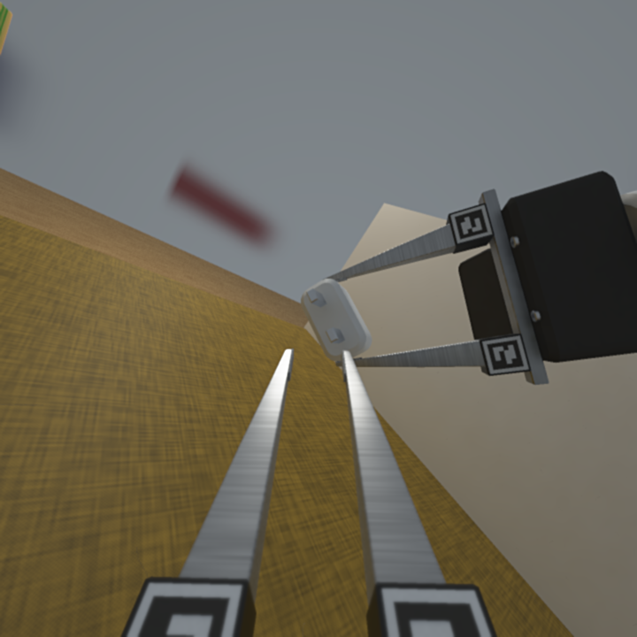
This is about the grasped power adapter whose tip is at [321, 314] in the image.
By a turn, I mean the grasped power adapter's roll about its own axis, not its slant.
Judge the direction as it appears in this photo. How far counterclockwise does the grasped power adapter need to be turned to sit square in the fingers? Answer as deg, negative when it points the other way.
-18
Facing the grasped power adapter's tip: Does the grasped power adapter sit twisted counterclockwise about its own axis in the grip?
yes
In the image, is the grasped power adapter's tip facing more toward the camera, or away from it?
toward
